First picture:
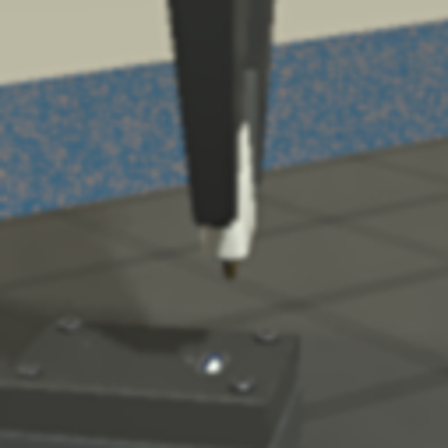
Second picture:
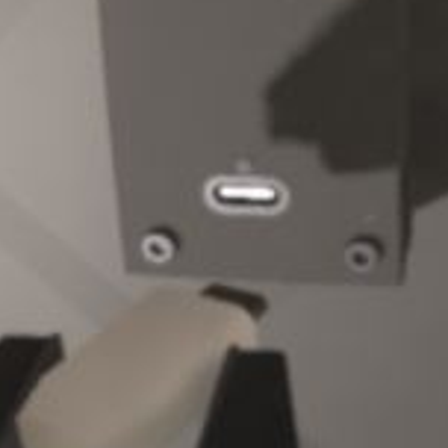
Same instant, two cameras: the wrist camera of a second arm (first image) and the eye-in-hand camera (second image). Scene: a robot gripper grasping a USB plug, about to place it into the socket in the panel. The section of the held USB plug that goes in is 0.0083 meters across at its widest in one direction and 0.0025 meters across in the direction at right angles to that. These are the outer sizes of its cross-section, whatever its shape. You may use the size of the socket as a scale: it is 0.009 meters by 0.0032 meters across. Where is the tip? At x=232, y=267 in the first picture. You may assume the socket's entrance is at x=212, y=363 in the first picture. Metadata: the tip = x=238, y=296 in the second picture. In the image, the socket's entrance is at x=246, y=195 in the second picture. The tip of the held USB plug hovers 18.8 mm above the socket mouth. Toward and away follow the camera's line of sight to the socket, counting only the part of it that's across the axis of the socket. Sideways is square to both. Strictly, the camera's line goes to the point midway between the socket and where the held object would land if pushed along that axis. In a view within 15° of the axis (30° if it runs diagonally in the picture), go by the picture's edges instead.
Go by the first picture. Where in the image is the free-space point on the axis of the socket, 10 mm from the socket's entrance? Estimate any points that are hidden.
x=211, y=313
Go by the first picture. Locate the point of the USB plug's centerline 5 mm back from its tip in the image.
x=230, y=246
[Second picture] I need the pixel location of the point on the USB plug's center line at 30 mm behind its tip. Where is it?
x=81, y=433
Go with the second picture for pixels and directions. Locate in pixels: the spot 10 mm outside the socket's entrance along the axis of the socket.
x=232, y=232
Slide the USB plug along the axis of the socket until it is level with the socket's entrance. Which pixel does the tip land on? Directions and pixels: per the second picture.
x=263, y=220
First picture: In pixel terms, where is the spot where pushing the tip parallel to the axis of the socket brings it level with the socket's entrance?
x=233, y=360
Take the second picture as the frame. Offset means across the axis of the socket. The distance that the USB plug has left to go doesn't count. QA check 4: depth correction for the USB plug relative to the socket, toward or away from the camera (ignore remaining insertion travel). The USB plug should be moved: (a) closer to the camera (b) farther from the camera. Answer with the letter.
a
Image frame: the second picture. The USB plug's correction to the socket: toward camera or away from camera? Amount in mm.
Toward camera, 2.8 mm.
